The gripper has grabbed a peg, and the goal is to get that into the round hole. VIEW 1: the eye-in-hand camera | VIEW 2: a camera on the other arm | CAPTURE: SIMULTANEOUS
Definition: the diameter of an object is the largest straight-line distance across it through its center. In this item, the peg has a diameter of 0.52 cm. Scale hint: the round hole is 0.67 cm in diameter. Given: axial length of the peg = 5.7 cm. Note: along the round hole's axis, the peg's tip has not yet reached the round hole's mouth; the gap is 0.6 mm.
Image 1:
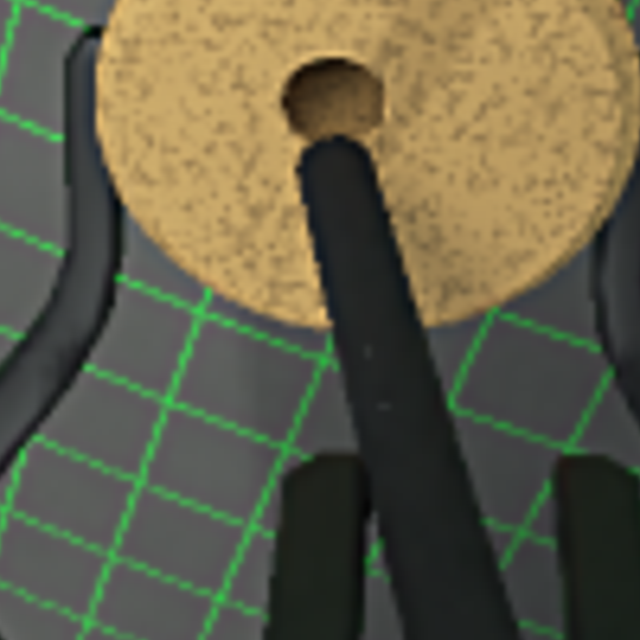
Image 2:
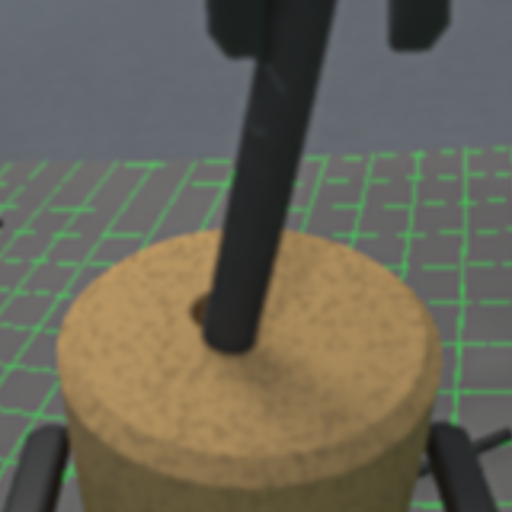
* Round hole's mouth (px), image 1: (334, 104)
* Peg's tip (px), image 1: (334, 168)
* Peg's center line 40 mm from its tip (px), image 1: (455, 614)
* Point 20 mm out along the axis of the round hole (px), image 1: (322, 289)
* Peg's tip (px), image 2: (228, 337)
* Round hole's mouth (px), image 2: (225, 310)
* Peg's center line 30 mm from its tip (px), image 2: (296, 30)
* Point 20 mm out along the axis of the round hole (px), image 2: (225, 126)
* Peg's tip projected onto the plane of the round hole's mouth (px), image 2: (228, 341)
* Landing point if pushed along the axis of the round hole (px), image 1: (334, 164)

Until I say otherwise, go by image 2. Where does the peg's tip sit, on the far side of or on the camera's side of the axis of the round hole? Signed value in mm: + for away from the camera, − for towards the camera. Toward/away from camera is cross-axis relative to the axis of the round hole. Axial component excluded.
-4.6

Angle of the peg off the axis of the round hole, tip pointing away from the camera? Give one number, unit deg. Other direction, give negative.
-1

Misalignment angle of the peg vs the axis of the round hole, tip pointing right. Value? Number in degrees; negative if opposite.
-10

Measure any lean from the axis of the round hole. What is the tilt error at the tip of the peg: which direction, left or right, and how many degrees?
Left, 10°

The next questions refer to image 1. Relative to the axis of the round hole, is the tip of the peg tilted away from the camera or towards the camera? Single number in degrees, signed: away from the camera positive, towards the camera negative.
1
